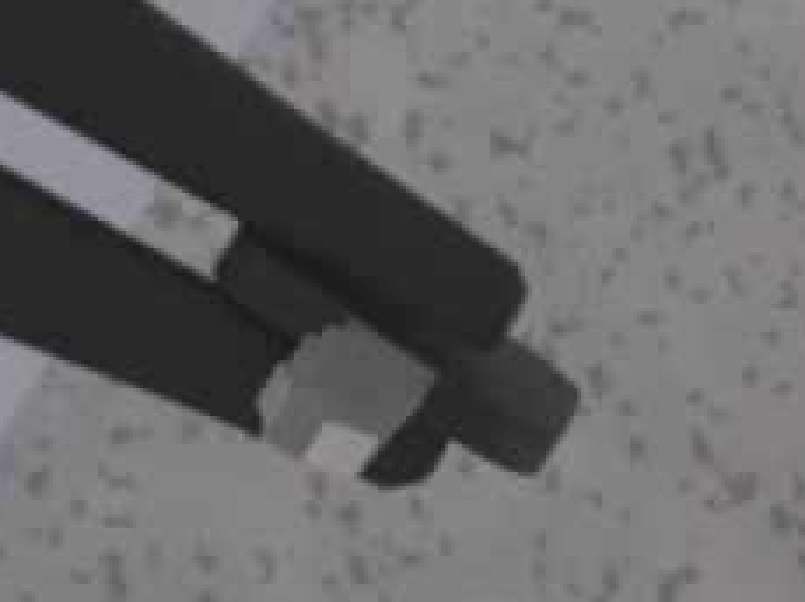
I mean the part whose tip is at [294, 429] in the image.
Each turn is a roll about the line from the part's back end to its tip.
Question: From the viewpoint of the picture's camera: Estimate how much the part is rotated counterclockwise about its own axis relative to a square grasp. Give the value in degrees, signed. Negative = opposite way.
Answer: -4
